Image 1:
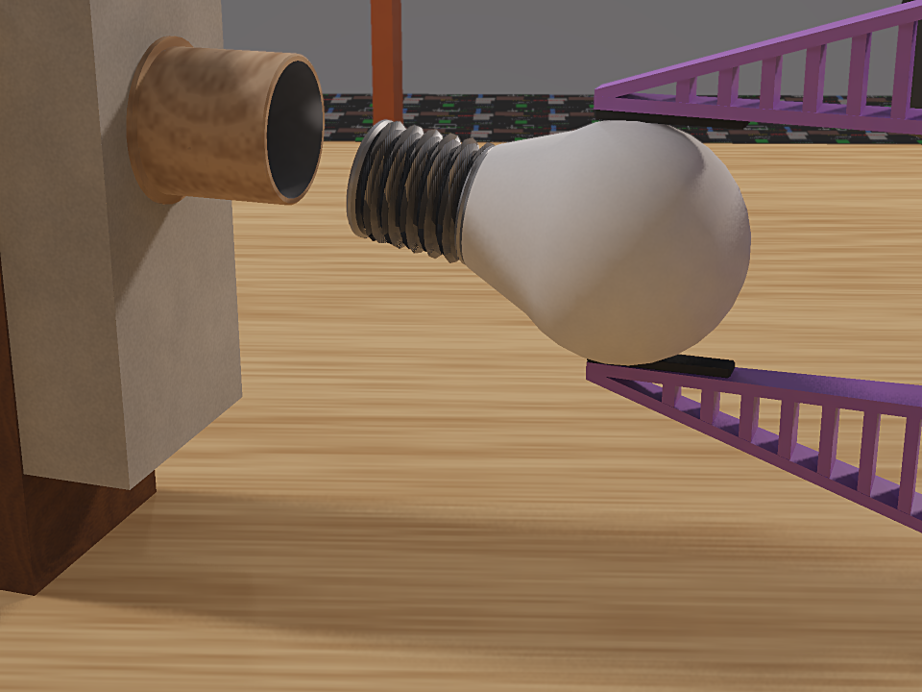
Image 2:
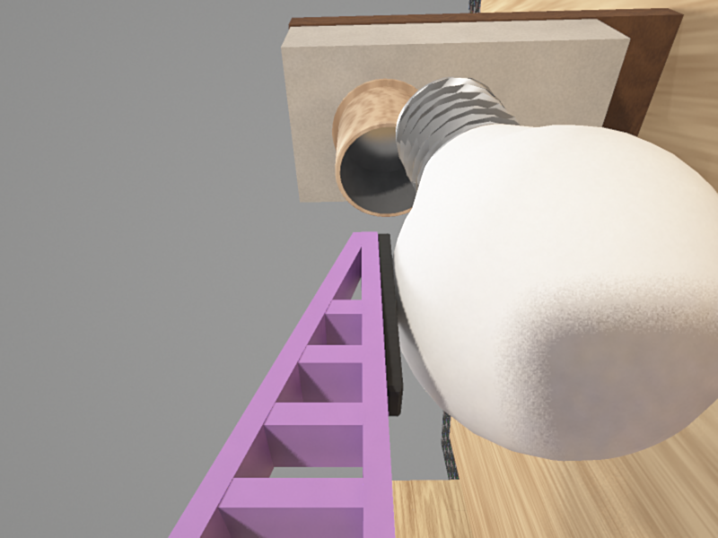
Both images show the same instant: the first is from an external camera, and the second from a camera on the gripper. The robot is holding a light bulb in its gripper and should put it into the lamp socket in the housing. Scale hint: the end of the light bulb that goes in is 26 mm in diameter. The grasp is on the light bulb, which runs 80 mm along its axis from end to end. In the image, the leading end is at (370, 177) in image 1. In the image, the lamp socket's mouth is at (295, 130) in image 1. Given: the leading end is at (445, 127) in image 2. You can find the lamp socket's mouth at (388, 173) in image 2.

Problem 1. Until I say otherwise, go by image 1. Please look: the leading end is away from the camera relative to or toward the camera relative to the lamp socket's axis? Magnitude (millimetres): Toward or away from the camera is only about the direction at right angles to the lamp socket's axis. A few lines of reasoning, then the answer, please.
Image 1: leading end at (370, 177), lamp socket at (295, 130)
Image 2: leading end at (445, 127), lamp socket at (388, 173)
Let g be the gap along the axis, d the offset away from image 1's camera, and s the offset downward in image 1
s ≈ 8.4 mm
In image 1 it looks 16.1 mm out along the axis: 0.92 g + 0.4 d - 0.01 s = 16.1
In image 2 it looks -9.2 mm out along the axis: 0.48 g - 0.82 d + 0.32 s = -9.2
Solving: g = 9.0 mm, d = 19.8 mm
So: away, 19.8 mm

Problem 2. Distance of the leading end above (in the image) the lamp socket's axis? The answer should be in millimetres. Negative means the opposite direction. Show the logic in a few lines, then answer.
Leading end at (370, 177), lamp socket at (295, 130)
Gap along the axis ≈ 9.0 mm
Pushed straight in, it lands at (330, 174)
Its miss has a component of 41.6 px down in the image
Scale that way ≈ 4.94 px/mm
Offset = 41.6 / 4.94 = 8.4 mm
So: -8.4

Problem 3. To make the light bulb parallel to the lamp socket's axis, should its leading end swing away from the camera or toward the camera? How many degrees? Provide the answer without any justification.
toward, 1°

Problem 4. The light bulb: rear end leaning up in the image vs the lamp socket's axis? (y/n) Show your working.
Leading end at (370, 177)
50 mm back along its center line: (598, 235)
If it were straight, that would be at (605, 197)
The difference has a component of 38.3 px down in the image
At about 5.04 px/mm, that's 38.3 / 5.04 = 7.6 mm
Its rear end leans asin(7.6 / 50) = 9° that way, so its leading end points up in the image
So: no
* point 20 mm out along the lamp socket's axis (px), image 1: (390, 137)
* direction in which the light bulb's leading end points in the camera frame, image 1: [-0.92, -0.26, 0.29]
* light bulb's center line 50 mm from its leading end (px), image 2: (531, 264)
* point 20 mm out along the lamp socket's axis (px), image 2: (391, 212)
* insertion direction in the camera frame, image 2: [0.00, -0.64, 0.77]
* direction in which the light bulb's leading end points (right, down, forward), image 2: [-0.14, -0.67, 0.73]
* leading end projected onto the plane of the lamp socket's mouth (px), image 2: (440, 113)

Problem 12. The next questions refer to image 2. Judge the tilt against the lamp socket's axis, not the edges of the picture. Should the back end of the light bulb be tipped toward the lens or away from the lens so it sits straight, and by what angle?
Toward the lens, 5°
